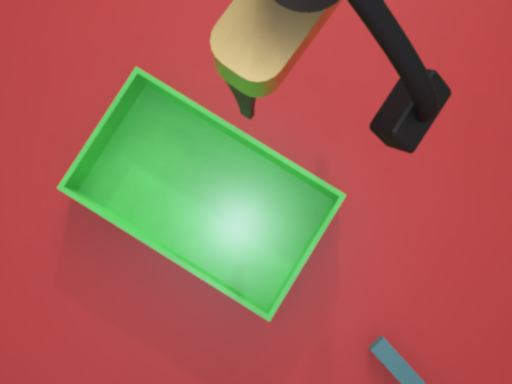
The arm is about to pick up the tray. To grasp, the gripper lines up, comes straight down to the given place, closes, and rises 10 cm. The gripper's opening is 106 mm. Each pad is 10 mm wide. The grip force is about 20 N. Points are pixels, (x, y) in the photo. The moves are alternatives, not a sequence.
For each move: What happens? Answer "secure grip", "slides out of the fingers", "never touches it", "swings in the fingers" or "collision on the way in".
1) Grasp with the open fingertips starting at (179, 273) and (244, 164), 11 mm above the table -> secure grip
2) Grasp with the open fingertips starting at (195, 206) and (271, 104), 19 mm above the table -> secure grip
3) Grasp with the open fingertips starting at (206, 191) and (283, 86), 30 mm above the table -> secure grip
